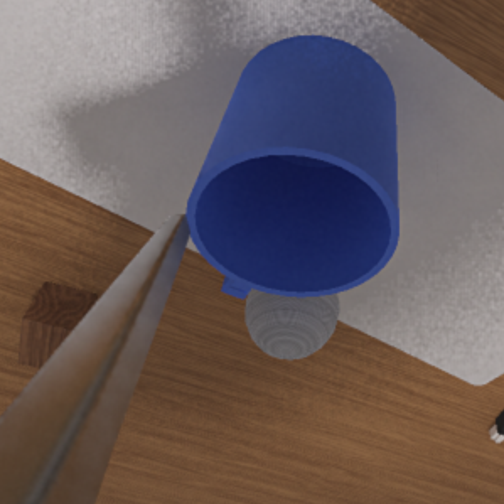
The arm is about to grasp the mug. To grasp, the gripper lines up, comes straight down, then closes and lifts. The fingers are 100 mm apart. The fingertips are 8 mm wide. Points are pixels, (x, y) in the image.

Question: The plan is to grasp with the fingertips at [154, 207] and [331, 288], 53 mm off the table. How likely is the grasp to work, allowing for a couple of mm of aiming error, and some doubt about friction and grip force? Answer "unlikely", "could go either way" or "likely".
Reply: likely
